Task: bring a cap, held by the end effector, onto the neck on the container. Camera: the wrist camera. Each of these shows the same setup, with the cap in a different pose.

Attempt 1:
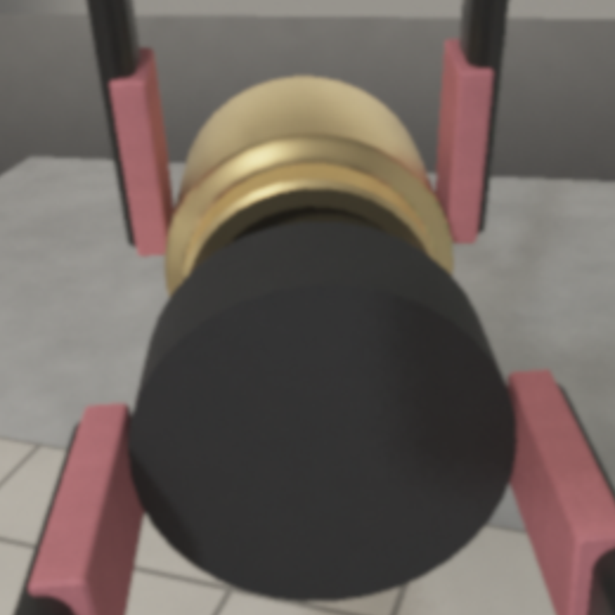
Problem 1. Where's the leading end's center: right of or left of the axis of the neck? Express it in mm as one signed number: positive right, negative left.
0
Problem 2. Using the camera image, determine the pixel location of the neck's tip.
(313, 309)
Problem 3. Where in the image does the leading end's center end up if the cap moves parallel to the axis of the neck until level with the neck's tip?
(313, 309)

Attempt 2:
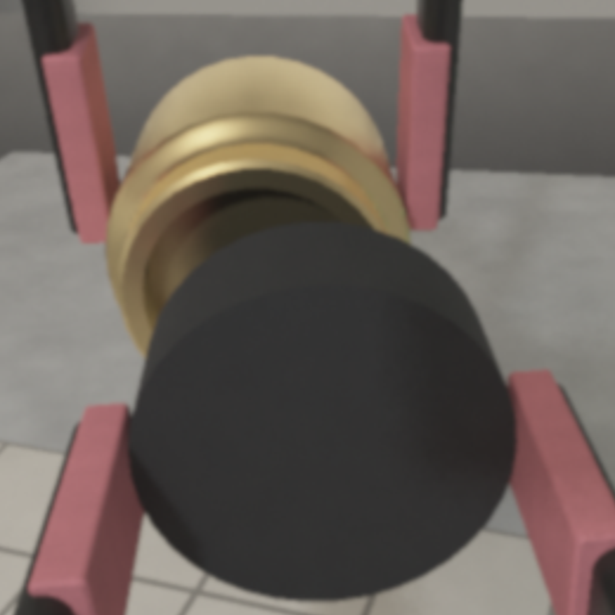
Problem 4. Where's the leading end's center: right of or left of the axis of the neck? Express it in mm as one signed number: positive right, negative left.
+10
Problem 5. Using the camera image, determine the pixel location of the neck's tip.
(259, 298)
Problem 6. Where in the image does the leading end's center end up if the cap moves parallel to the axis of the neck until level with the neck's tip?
(314, 326)

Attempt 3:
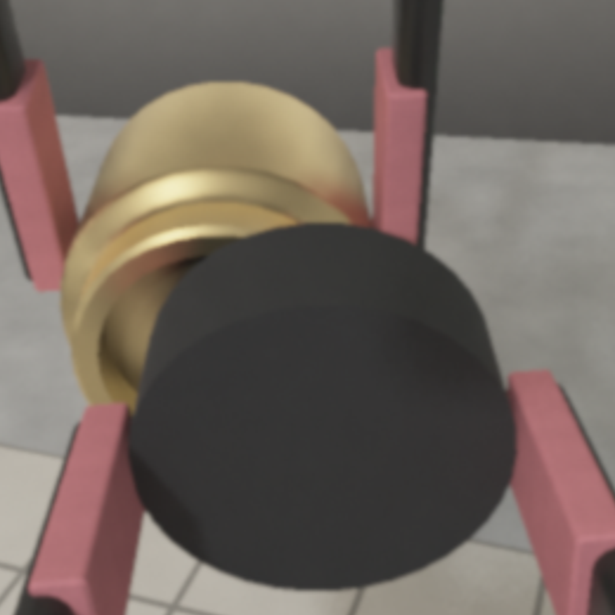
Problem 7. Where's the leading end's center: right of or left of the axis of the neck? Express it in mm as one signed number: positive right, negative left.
+16
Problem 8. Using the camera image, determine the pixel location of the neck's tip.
(222, 363)
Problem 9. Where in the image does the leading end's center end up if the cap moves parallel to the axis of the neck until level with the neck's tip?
(319, 355)

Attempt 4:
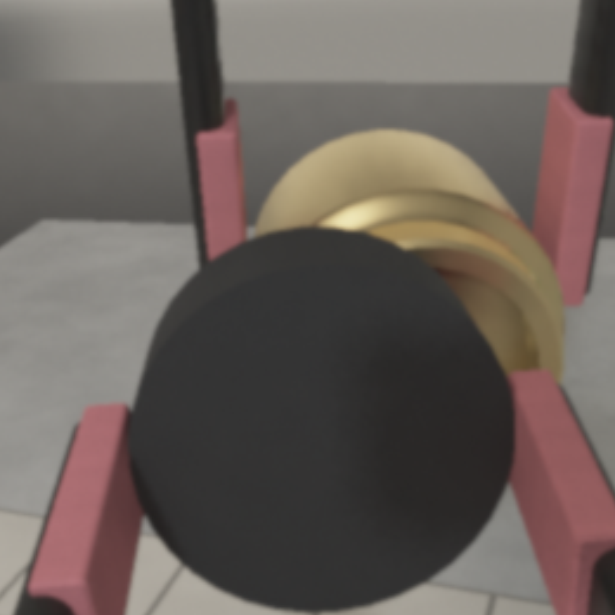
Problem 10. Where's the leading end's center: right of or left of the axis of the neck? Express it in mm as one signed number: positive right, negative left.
-17
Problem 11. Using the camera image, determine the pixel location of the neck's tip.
(420, 380)
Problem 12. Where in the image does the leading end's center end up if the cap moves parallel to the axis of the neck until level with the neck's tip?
(314, 383)

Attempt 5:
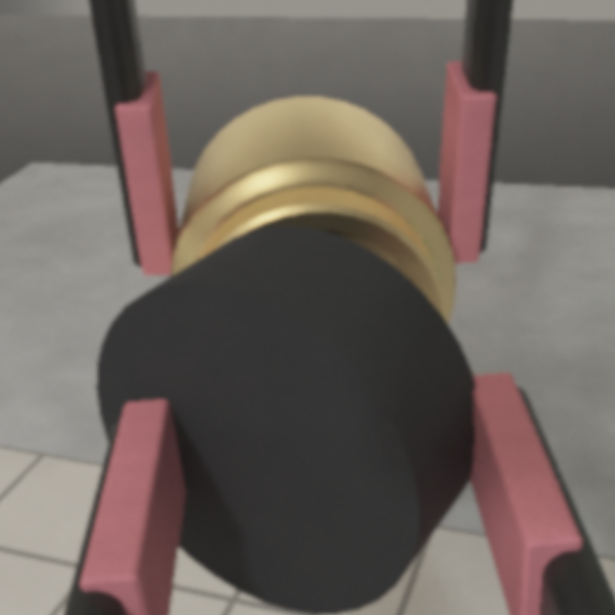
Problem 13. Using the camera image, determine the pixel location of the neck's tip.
(317, 330)
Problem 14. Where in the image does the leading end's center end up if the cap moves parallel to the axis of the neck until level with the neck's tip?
(315, 310)

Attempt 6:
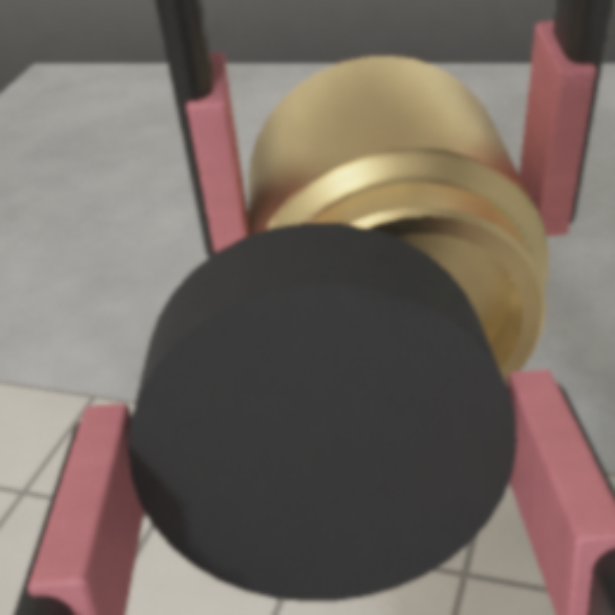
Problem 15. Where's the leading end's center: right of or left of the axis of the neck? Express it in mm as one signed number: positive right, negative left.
-17
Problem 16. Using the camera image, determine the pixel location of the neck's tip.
(411, 330)
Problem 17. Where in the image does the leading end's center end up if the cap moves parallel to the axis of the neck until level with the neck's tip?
(312, 319)

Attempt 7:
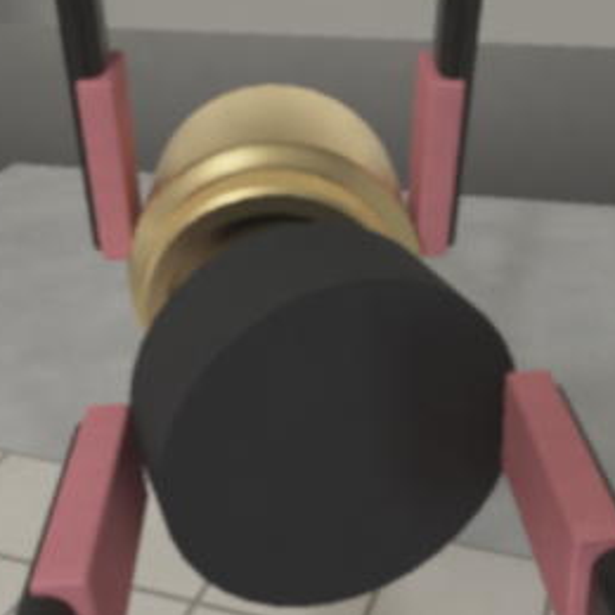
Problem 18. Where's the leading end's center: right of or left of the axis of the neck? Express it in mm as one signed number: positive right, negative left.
+4
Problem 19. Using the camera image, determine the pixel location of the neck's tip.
(276, 317)
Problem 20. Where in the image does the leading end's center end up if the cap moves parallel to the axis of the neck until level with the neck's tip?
(297, 318)

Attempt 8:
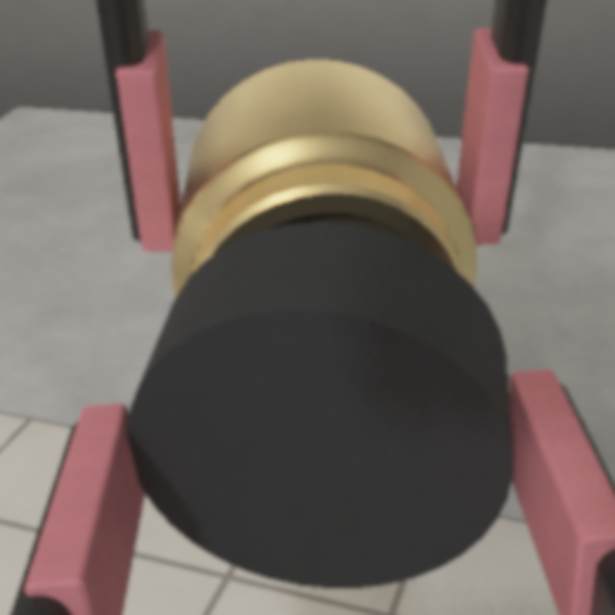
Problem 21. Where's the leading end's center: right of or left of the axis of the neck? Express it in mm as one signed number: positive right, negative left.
0
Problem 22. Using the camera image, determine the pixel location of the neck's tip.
(329, 318)
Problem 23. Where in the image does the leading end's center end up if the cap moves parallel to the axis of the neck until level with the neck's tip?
(328, 318)
